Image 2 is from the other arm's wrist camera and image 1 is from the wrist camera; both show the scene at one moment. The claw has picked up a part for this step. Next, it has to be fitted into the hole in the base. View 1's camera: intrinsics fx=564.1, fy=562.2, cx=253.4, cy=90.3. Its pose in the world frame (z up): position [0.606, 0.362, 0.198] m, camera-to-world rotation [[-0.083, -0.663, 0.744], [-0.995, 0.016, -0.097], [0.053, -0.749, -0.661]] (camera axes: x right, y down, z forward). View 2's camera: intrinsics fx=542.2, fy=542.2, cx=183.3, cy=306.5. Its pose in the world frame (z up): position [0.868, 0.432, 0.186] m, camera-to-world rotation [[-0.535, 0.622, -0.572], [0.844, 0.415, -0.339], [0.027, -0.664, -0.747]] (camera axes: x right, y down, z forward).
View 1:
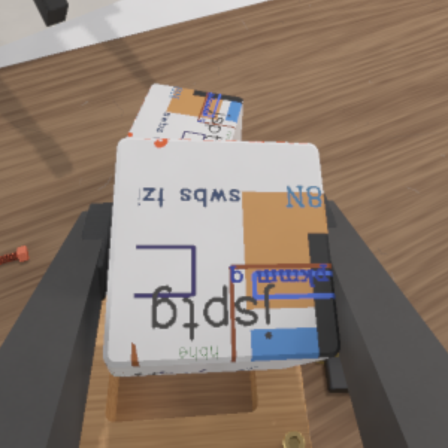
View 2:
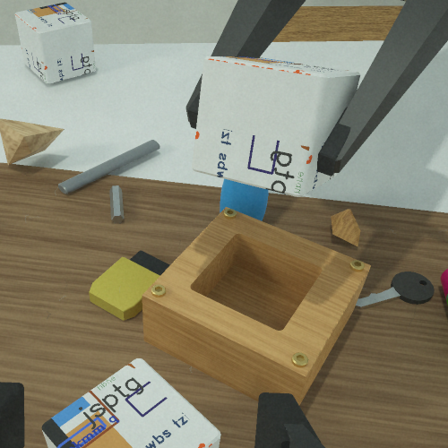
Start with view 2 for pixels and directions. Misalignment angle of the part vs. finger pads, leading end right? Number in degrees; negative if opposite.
6

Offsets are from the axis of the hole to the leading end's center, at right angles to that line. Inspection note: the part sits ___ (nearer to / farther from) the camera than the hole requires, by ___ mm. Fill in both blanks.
Farther from, 8.4 mm

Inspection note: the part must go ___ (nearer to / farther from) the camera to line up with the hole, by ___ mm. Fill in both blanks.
Nearer to, 8.4 mm

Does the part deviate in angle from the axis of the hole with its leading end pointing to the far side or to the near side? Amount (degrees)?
near side, 21°

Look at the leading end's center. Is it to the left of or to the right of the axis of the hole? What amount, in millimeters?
left, 4.0 mm
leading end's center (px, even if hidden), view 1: [202, 277]
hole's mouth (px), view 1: [183, 341]
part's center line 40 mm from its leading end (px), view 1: [223, 241]
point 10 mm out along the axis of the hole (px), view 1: [182, 327]
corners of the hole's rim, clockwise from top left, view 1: [119, 281], [247, 275], [258, 411], [104, 422]
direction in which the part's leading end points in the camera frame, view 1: [-0.19, 0.48, 0.86]
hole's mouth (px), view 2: [257, 278]
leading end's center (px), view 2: [266, 173]
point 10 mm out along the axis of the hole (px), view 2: [260, 262]
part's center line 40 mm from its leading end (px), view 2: [285, 68]
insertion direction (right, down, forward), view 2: [-0.03, 0.66, 0.75]
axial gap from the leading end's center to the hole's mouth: 51.7 mm
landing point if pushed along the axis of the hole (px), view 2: [251, 264]
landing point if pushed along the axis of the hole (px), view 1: [203, 359]

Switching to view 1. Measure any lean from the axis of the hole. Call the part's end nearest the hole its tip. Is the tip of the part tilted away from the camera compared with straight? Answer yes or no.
yes

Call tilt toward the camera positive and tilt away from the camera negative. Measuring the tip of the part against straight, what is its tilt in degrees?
-20°

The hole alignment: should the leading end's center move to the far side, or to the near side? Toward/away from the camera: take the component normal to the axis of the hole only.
far side

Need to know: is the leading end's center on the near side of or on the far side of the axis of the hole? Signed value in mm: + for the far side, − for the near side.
-6.7
